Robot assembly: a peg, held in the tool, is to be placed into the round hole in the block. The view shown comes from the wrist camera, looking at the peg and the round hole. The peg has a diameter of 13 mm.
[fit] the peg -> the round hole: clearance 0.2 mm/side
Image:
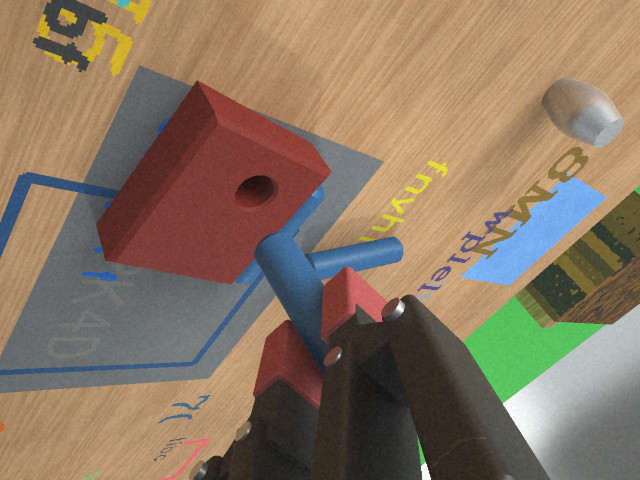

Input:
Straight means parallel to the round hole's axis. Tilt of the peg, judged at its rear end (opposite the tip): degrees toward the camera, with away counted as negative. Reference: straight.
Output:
-6°

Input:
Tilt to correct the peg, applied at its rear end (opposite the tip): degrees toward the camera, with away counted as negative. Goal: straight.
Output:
6°

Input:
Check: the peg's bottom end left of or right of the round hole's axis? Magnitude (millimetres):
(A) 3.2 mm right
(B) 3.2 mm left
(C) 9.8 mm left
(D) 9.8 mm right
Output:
B

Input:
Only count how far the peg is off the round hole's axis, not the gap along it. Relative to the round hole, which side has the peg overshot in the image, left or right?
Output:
Left

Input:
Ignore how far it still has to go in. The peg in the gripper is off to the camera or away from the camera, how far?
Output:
Away from the camera, 2.1 mm.

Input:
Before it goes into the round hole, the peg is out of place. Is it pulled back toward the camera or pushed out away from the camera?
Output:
Pushed out

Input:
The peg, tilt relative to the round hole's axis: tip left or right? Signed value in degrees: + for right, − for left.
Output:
-3

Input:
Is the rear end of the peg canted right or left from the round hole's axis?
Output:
Right
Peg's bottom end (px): (270, 242)
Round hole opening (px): (256, 193)
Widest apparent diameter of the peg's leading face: 30 px
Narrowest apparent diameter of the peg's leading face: 15 px
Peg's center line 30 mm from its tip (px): (320, 323)
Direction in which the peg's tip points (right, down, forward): [-0.50, -0.73, 0.47]

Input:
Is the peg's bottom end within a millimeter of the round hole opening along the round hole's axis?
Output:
No
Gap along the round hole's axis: 18.3 mm
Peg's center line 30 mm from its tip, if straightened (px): (312, 322)
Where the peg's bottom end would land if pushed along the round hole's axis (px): (249, 202)
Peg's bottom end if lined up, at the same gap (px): (277, 233)
